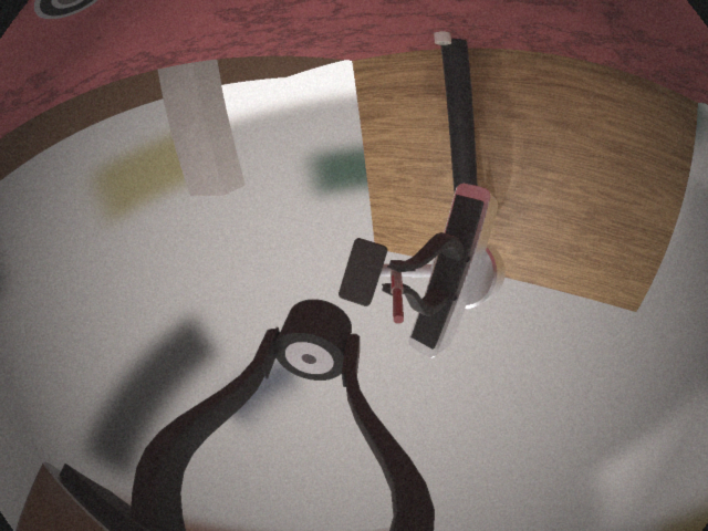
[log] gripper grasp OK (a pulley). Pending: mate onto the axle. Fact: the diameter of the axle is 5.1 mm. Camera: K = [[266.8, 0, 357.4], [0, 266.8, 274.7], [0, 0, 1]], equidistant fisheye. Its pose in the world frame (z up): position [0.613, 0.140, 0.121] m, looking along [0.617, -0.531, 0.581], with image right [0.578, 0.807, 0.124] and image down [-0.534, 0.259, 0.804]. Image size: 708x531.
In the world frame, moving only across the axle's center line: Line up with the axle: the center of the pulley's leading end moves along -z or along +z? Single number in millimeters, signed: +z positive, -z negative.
9
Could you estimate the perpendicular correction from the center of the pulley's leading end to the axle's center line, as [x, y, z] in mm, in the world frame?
[16.5, 28.7, 9.0]
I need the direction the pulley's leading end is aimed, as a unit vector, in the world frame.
[0.86, -0.50, 0.07]
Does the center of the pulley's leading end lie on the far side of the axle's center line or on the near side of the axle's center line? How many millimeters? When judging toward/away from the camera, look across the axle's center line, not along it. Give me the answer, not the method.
near side, 2 mm
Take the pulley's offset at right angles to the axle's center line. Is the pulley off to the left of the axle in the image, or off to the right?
It's off to the left.
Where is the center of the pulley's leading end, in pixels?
(319, 323)
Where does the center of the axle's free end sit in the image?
(398, 319)
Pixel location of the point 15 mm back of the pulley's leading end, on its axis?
(311, 349)
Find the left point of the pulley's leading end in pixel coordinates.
(288, 318)
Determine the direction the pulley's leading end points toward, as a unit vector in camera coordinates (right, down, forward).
[0.10, -0.54, 0.84]
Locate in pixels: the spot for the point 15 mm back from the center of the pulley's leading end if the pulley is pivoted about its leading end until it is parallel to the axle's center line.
(312, 349)
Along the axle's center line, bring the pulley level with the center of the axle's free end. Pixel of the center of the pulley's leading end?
(324, 307)
